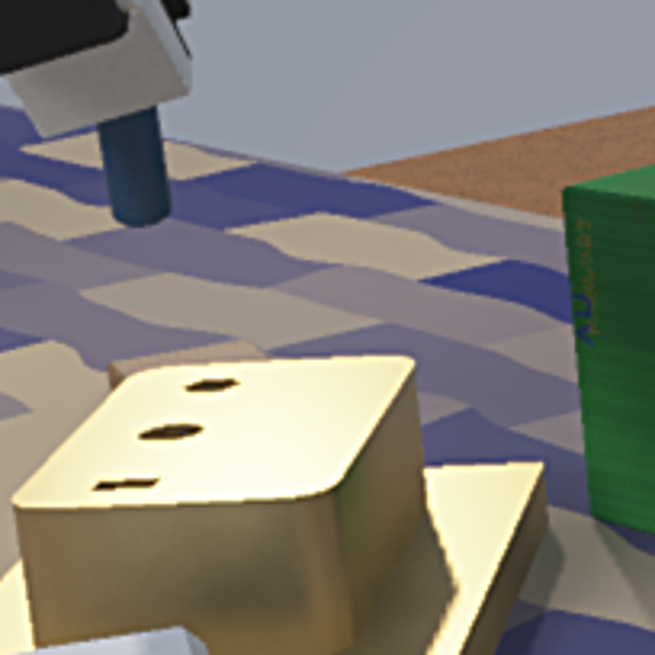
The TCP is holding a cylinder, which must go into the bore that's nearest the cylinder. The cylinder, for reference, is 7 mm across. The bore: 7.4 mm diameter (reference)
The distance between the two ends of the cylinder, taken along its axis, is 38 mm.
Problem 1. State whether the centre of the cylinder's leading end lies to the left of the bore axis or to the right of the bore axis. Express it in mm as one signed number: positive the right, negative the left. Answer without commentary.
0.0
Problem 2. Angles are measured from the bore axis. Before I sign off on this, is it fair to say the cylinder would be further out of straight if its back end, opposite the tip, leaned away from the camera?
No
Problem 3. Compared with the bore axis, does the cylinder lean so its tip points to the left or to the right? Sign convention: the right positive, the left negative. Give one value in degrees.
2
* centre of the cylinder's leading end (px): [142, 208]
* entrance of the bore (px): [171, 432]
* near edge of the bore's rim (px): [172, 440]
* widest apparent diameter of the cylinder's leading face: 62 px
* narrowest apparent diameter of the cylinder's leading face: 37 px
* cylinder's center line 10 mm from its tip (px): [130, 137]
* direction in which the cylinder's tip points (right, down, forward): [0.00, 0.73, 0.68]
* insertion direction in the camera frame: [0.07, 0.96, 0.28]
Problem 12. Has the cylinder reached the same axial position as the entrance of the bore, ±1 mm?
no
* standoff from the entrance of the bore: 26.5 mm
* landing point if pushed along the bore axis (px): [170, 432]
